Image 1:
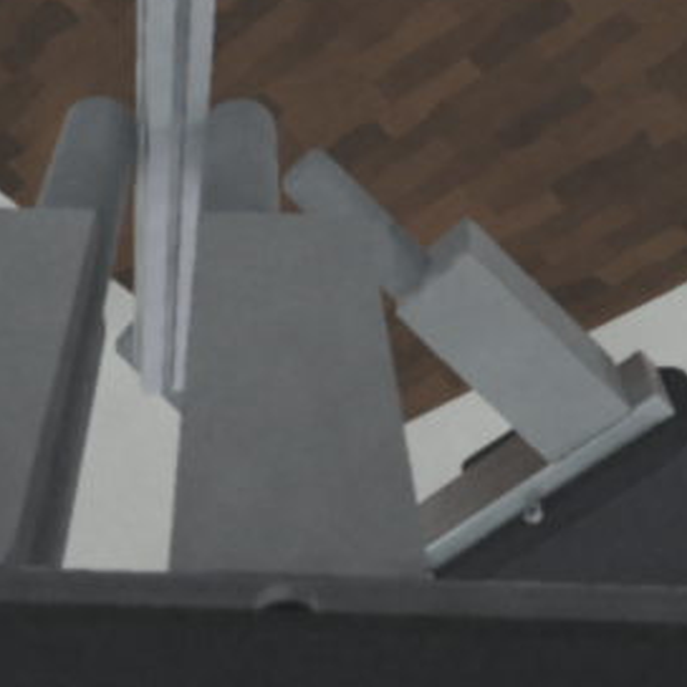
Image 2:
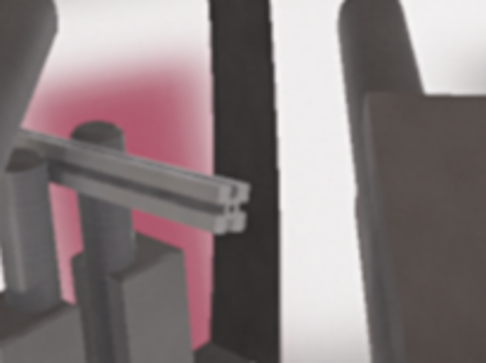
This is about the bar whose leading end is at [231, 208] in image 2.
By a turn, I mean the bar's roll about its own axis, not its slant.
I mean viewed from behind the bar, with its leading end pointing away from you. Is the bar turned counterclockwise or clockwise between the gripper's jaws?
counterclockwise

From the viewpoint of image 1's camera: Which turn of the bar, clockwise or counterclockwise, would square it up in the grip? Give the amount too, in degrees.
18 deg clockwise

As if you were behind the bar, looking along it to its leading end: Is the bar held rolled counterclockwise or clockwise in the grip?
counterclockwise
